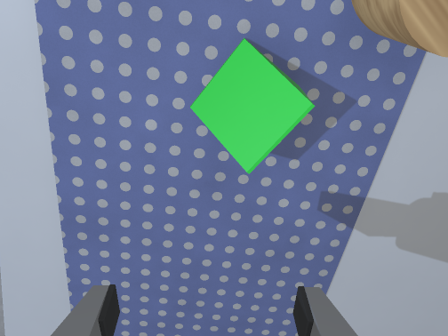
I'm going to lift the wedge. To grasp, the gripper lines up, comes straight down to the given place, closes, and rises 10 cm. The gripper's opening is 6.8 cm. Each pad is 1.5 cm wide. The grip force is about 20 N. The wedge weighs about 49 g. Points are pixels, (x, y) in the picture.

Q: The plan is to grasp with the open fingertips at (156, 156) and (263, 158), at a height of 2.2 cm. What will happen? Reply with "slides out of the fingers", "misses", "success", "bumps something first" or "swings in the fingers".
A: slides out of the fingers
